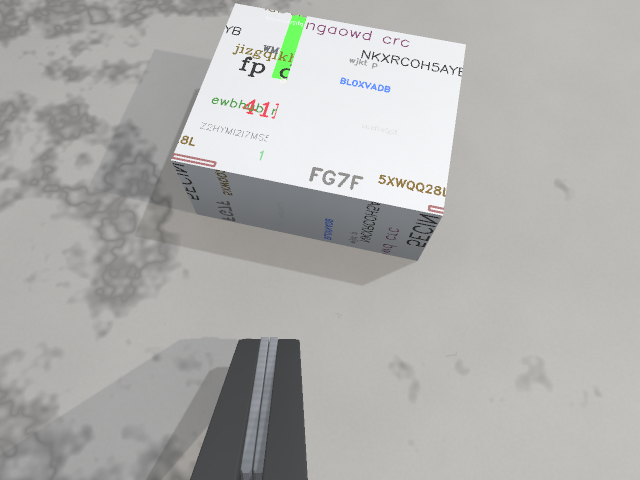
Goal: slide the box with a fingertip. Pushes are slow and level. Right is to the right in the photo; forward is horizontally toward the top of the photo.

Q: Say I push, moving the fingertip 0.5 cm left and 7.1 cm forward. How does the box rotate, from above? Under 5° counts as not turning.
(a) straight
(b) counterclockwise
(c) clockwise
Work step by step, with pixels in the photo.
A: The push goes from (270, 350) to (261, 114).
In the photo, it goes mostly up.
The center of mass is at (326, 132).
The push's line passes left of the center of mass.
Pushing up, left of the center of mass, turns it clockwise.
Answer: c

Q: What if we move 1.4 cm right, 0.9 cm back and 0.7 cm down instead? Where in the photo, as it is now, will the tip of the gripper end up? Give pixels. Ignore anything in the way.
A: (326, 391)
